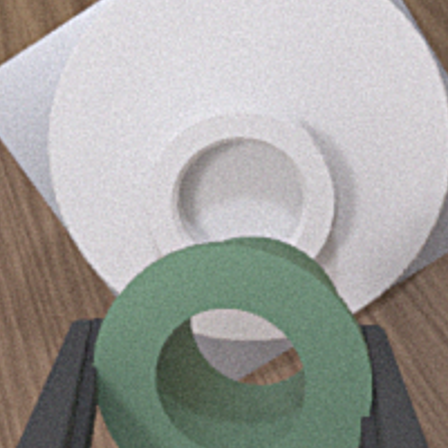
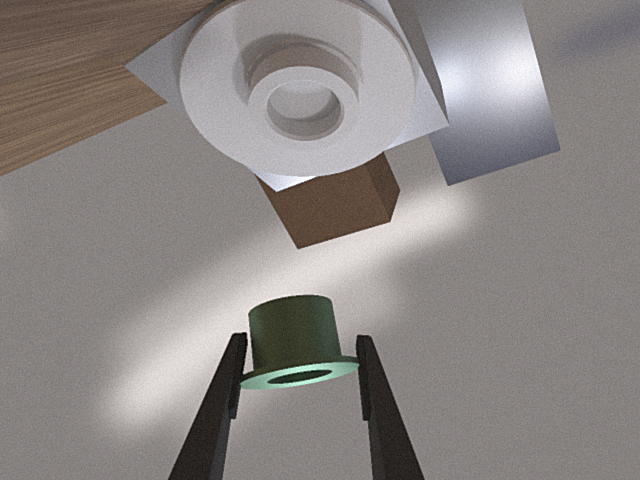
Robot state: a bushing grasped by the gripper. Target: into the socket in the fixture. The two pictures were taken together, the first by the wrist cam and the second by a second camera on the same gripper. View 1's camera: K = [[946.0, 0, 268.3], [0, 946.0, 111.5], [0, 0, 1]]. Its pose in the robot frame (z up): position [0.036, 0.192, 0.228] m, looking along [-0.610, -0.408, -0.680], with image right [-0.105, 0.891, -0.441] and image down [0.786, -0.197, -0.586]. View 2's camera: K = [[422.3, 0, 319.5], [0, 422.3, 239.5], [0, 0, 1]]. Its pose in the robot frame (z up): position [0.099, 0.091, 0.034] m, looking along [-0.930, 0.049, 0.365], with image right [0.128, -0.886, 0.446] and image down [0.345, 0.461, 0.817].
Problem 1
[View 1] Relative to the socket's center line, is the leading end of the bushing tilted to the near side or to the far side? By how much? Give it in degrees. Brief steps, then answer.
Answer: Leading end at x=255, y=322
20 mm back along its center line: x=233, y=373
If it were straight, that would be at x=257, y=381
The difference has a component of 7.2 px to the near side
At about 6.41 px/mm, that's 7.2 / 6.41 = 1.1 mm
Its tail end leans asin(1.1 / 20) = 3° that way, so its leading end points to the far side
Final answer: 3 deg to the far side

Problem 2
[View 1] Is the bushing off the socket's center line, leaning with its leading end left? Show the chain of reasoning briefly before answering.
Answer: Leading end at x=255, y=322
20 mm back along its center line: x=233, y=373
If it were straight, that would be at x=257, y=381
The difference has a component of 23.8 px left
At about 6.95 px/mm, that's 23.8 / 6.95 = 3.4 mm
Its tail end leans asin(3.4 / 20) = 10° that way, so its leading end points right
Final answer: No

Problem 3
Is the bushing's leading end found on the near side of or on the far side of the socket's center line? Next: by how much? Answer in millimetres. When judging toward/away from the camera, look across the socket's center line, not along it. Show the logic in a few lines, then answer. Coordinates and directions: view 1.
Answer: View 1: leading end at x=255, y=322, socket at x=240, y=204
View 2: leading end at x=290, y=309, socket at x=303, y=112
Let g be the gap along the axis, d the offset away from view 1's camera, and s the offset to the right in view 1
s ≈ 2.6 mm
In view 1 it looks 19.4 mm out along the axis: 0.3 g + 0.95 d - 0.02 s = 19.4
In view 2 it looks 66.2 mm out along the axis: 0.7 g - 0.71 d + 0.04 s = 66.2
Solving: g = 87.2 mm, d = -7.1 mm
Final answer: 7.1 mm to the near side

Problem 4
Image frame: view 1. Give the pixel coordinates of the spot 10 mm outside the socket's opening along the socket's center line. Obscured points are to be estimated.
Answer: x=240, y=216

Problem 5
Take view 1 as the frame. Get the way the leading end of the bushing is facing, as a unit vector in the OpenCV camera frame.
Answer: [0.14, -0.15, 0.98]

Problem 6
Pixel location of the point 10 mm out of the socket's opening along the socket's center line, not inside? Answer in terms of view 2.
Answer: x=303, y=130

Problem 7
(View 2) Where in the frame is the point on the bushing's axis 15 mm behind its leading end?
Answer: x=296, y=352

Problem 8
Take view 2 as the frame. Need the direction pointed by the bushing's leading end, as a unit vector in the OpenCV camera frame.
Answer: [-0.16, -0.89, 0.43]

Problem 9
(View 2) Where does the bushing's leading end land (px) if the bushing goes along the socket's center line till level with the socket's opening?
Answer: x=298, y=124

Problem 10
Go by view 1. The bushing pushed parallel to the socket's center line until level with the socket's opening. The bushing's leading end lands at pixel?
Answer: x=250, y=178

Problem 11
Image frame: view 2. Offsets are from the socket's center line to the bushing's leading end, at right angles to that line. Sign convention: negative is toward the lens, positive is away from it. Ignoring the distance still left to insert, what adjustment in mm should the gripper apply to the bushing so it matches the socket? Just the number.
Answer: -7.0

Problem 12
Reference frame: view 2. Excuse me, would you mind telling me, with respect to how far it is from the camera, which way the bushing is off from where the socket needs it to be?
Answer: Too far from the camera
